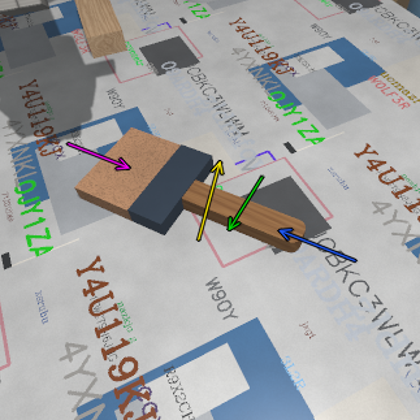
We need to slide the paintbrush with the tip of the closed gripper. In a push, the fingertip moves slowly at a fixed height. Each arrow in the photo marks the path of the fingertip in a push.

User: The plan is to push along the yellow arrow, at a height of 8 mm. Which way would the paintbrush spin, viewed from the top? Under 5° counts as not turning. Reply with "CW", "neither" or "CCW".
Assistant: CCW
